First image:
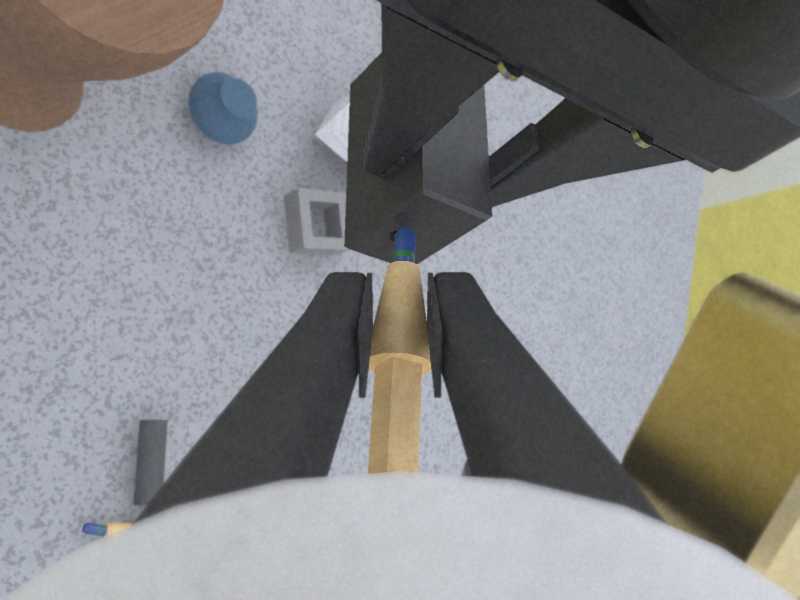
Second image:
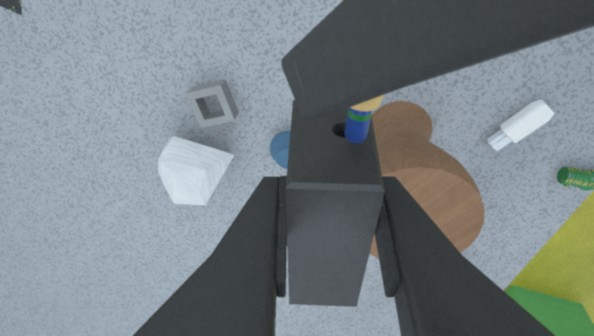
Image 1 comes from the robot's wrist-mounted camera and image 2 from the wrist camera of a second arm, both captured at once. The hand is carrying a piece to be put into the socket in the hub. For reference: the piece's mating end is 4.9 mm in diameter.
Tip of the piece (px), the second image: (355, 138)
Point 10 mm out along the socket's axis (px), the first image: (400, 274)
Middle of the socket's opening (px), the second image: (344, 129)
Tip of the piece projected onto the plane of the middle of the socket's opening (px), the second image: (354, 143)
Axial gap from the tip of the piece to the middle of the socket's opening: 1.7 mm
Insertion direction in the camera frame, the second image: [0.00, 0.72, 0.70]
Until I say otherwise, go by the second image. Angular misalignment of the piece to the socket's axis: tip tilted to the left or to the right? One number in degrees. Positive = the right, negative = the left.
-2
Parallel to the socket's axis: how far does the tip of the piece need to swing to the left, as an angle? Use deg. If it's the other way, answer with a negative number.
-2
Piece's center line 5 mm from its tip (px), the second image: (358, 119)
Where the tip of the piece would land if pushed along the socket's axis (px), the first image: (405, 225)
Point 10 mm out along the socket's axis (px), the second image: (348, 93)
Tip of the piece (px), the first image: (405, 231)
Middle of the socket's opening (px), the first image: (400, 236)
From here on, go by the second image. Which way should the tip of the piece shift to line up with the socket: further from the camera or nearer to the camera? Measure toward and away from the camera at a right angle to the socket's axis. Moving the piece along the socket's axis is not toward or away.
Further
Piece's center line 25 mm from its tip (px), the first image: (400, 332)
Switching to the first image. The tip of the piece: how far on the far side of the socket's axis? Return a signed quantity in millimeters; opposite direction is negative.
-5.1
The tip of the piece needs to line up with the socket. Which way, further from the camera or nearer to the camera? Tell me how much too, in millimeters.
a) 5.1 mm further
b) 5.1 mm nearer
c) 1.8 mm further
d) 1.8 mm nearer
a
